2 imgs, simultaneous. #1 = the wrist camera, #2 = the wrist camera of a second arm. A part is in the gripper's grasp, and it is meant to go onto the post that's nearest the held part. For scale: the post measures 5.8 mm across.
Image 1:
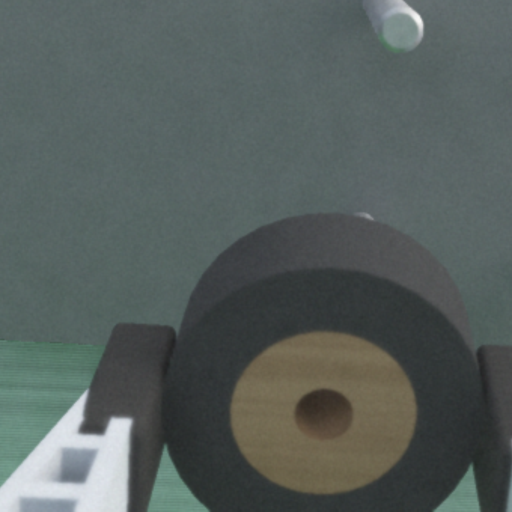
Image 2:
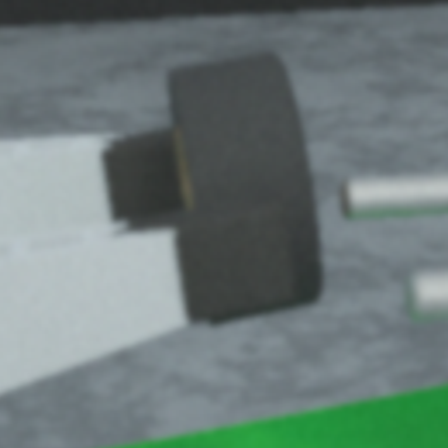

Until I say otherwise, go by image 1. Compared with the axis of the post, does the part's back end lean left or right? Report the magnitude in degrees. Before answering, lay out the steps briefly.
Leading end at x=326, y=343
10 mm back along its center line: x=324, y=388
If it were straight, that would be at x=326, y=376
The difference has a component of 3.0 px left
At about 8.73 px/mm, that's 3.0 / 8.73 = 0.3 mm
Its back end leans asin(0.3 / 10) = 2° that way, so its leading end points right
Final answer: 2° left
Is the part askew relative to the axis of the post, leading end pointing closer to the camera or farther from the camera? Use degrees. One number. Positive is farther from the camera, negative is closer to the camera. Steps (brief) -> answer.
If it were straight, the part would be seen about 21° from end-on
It's seen about 30° from end-on
Its back end leans 30 - 21 = 9° farther from the camera, so its leading end points closer to the camera
Final answer: -9
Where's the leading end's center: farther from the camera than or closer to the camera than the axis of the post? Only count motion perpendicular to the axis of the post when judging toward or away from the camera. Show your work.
Image 1: leading end at x=326, y=343, post at x=374, y=344
Image 2: leading end at x=298, y=175, post at x=342, y=199
Let g be the gap along the axis, d the offset away from image 1's camera, and s the offset to the right in image 1
s ≈ -6.0 mm
In image 1 it looks -0.9 mm out along the axis: 0.37 g + 0.93 d + 0.05 s = -0.9
In image 2 it looks 6.1 mm out along the axis: 0.98 g + 0.03 d - 0.18 s = 6.1
Solving: g = 5.2 mm, d = -2.7 mm
Final answer: Closer
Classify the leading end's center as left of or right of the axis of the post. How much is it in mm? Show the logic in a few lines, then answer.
Leading end at x=326, y=343, post at x=374, y=344
Gap along the axis ≈ 5.1 mm
Pushed straight on, it lands at x=326, y=328
Its miss has a component of 46.8 px left
Scale that way ≈ 7.77 px/mm
Offset = 46.8 / 7.77 = 6.0 mm
Final answer: 6.0 mm left
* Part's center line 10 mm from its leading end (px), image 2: x=226, y=190
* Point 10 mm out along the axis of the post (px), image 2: x=269, y=203
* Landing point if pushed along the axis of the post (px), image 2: x=334, y=174
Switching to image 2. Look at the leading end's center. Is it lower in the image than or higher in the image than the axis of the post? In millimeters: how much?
3.5 mm higher
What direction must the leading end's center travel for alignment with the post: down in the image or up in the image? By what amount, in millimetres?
3.5 mm down
